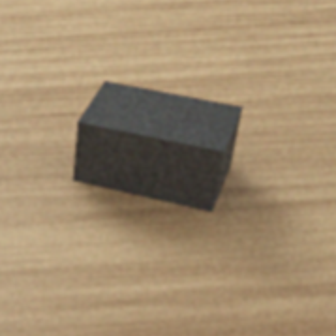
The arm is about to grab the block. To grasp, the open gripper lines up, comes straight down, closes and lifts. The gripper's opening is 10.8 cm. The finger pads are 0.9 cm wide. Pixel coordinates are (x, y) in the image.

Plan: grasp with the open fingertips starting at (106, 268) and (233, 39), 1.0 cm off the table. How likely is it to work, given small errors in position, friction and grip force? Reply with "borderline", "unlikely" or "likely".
likely
